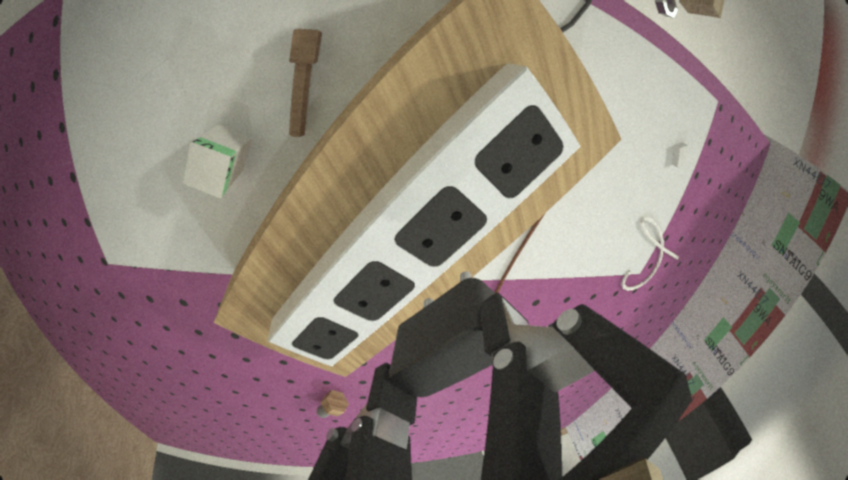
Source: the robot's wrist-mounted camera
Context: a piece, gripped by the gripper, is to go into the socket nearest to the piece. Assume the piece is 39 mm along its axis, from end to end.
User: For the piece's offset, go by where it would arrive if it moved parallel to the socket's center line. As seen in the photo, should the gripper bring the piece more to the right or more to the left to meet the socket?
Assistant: It should bring it more to the right.
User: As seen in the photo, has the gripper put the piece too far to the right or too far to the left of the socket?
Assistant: It has put it too far to the left.
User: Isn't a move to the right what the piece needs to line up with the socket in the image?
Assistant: Yes
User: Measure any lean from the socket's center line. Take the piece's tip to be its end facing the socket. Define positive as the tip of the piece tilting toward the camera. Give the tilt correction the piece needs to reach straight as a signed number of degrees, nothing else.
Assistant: 12
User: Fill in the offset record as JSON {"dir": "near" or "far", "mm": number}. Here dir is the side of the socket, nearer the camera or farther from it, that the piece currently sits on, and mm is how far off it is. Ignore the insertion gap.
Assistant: {"dir": "far", "mm": 3}
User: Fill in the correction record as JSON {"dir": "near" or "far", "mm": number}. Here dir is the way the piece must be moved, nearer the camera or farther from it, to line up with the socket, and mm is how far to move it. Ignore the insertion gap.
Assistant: {"dir": "near", "mm": 3}
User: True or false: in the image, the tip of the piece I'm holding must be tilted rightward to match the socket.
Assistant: False
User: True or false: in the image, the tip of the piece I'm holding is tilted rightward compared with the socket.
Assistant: True
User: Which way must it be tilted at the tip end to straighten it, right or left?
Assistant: left
